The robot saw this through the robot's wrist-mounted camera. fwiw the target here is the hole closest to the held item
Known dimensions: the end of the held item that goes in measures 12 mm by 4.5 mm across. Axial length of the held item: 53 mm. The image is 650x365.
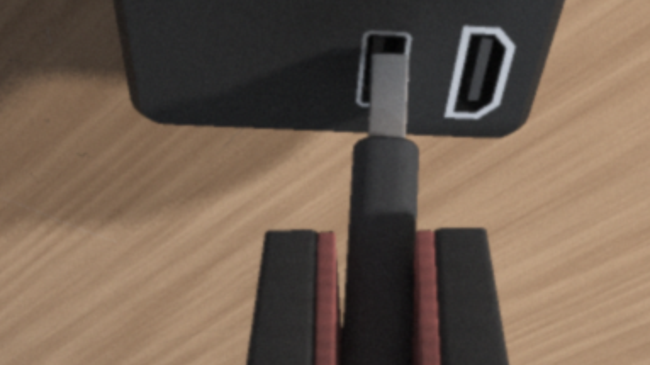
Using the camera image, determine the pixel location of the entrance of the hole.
[382, 70]
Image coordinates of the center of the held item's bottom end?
[390, 78]
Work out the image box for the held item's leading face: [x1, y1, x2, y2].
[372, 52, 408, 101]
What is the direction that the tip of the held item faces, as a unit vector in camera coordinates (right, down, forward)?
[0.05, -0.95, 0.31]
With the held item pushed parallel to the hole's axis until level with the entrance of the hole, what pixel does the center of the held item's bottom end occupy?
[389, 68]
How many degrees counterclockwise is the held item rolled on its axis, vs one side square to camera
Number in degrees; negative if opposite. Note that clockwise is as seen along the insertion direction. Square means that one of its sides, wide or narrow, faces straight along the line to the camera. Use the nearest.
1
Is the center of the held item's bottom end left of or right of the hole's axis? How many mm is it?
Right, 0.9 mm
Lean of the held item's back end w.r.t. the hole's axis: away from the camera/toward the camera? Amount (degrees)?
Away, 13°
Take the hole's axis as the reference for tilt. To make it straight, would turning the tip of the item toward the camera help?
No
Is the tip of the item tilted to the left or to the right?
The tip is tilted to the right.
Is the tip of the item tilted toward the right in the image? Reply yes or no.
yes
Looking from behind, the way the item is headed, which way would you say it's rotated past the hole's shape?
Counterclockwise.
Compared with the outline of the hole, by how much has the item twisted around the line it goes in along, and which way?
Anticlockwise, 5°.
